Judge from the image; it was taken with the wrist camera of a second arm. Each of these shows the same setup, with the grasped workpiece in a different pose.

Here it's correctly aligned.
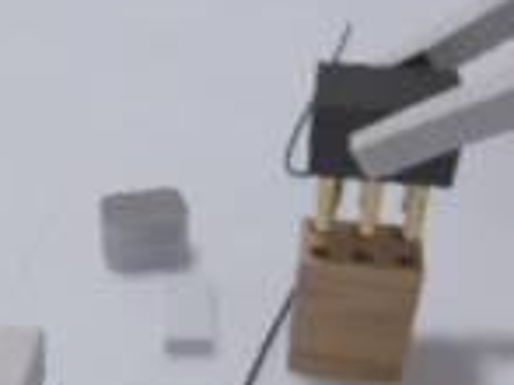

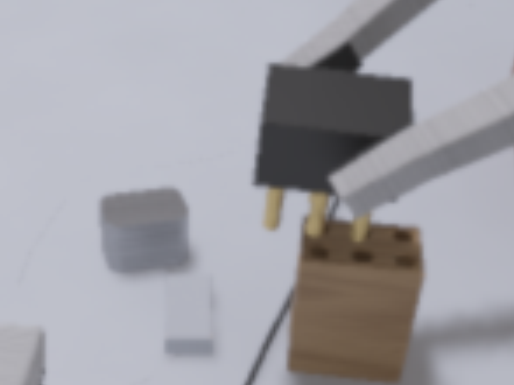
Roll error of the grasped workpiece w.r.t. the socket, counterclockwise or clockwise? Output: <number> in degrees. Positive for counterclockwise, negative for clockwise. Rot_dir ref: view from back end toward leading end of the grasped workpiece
0
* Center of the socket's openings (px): x=361, y=242

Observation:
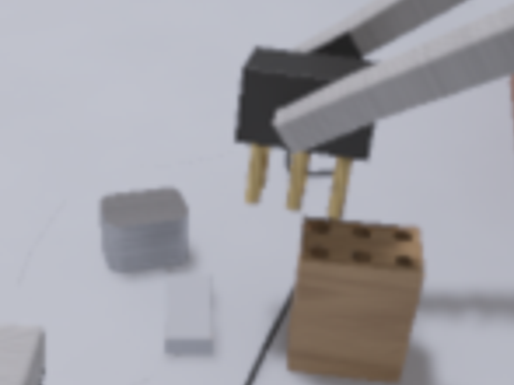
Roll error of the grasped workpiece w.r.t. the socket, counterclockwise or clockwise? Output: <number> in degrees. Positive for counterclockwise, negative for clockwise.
-5
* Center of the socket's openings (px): x=361, y=242

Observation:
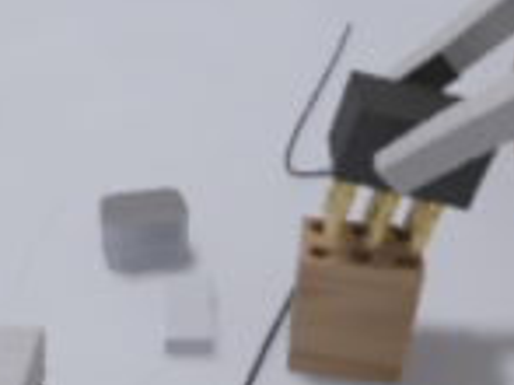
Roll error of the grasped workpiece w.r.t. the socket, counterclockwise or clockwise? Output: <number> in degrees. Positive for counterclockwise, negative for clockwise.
4
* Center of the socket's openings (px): x=361, y=242

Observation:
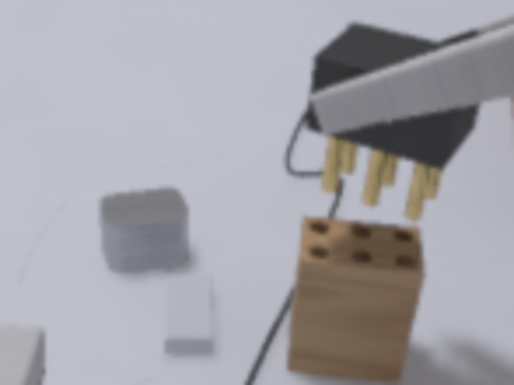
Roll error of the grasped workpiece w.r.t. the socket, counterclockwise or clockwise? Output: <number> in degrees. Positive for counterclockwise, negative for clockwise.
-24
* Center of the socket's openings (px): x=361, y=242

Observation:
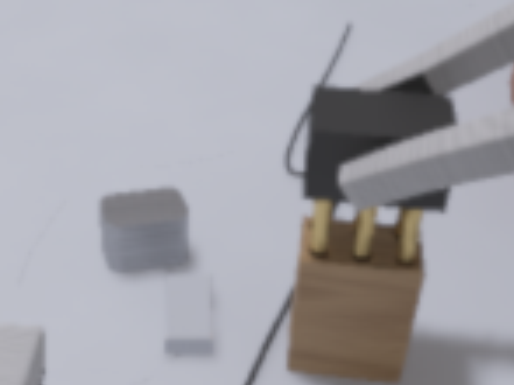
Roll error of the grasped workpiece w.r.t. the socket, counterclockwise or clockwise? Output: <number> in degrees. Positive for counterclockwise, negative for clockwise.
0
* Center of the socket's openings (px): x=361, y=242

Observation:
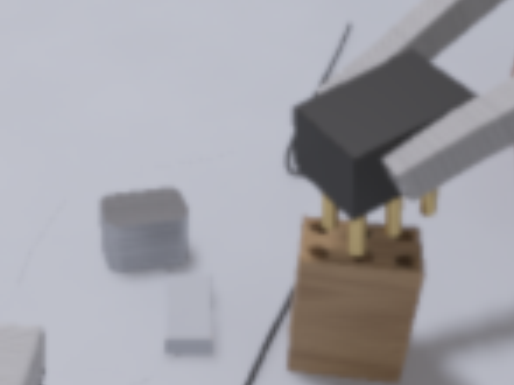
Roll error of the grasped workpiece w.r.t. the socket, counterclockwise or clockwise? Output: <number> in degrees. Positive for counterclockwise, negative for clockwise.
37
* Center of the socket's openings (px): x=361, y=242

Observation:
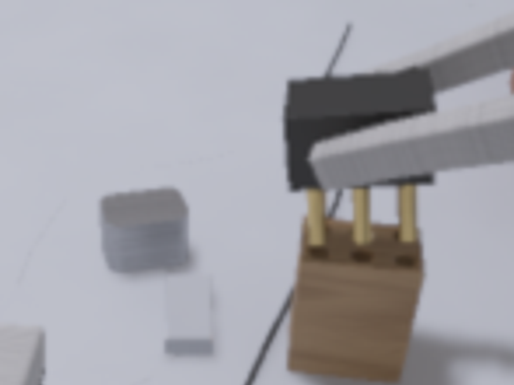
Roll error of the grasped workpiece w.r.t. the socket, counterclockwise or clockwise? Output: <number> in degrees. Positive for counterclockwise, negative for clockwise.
0
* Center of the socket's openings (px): x=361, y=242
